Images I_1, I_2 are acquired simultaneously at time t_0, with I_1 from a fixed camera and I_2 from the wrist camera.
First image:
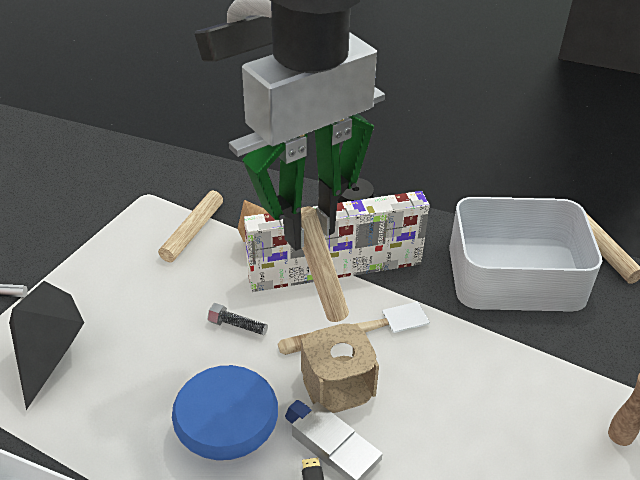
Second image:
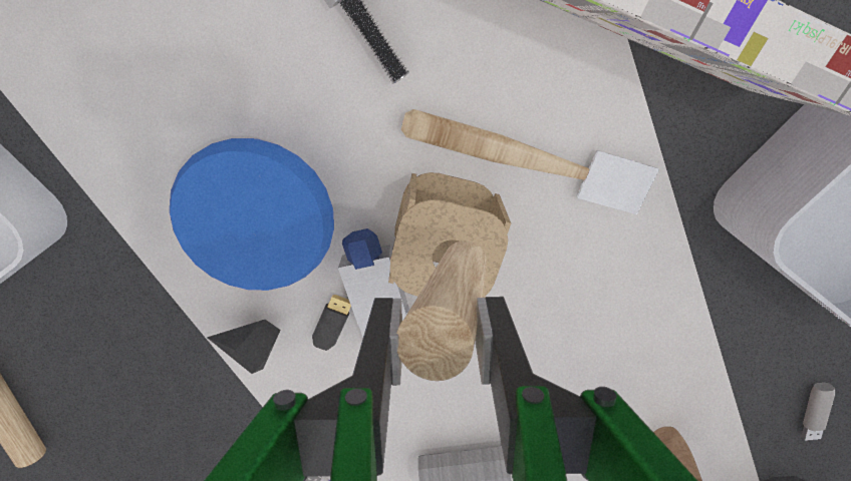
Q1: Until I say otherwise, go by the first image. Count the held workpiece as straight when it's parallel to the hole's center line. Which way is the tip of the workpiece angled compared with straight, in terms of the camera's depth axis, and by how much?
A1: Toward the camera, 7°
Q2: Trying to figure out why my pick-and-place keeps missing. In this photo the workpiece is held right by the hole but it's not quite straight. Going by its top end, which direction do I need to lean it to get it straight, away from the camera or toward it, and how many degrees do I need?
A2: Toward the camera, 7°
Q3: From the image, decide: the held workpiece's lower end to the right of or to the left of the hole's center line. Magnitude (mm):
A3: 5.9 mm left
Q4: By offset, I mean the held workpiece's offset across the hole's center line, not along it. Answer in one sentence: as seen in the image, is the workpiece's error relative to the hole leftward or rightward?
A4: Its error is leftward.
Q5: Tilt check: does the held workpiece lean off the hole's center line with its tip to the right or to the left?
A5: Right
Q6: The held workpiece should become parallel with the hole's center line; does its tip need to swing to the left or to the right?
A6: Left
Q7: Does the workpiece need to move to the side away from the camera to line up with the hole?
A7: No
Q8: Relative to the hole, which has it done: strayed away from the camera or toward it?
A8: away
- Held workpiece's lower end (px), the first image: [337, 314]
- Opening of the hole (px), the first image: [342, 351]
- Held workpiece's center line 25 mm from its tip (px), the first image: [330, 292]
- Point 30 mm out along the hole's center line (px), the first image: [343, 328]
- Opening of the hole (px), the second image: [452, 258]
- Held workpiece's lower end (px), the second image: [464, 261]
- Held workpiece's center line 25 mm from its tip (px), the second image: [460, 273]
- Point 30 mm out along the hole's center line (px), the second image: [455, 286]
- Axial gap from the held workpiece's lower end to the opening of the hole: 32.7 mm
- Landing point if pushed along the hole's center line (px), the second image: [460, 233]
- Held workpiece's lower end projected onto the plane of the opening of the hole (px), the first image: [336, 338]
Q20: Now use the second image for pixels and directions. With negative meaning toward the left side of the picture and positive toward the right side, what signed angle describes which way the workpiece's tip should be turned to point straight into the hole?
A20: -6°
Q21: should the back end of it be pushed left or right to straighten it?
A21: right
